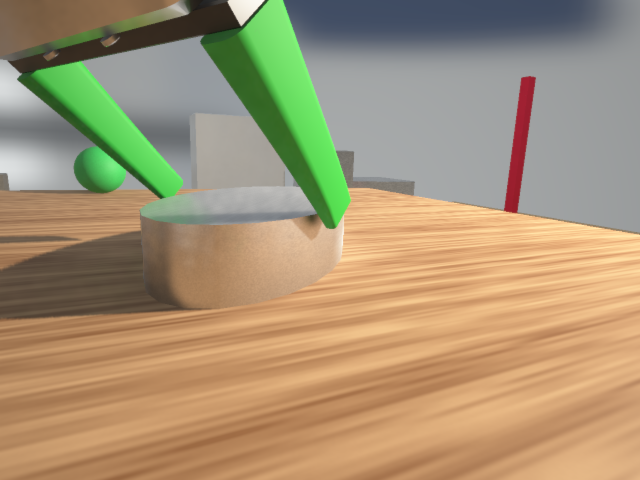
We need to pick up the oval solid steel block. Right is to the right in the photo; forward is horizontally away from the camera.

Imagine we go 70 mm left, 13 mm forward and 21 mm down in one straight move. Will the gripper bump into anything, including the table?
Yes
